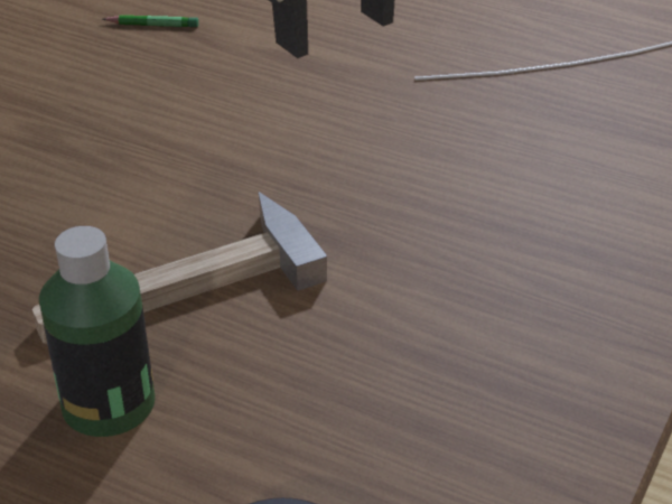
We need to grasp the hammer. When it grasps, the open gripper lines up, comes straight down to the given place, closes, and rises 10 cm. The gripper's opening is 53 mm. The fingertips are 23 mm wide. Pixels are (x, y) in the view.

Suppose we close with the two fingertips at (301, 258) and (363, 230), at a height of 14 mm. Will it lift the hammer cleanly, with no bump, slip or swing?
No.
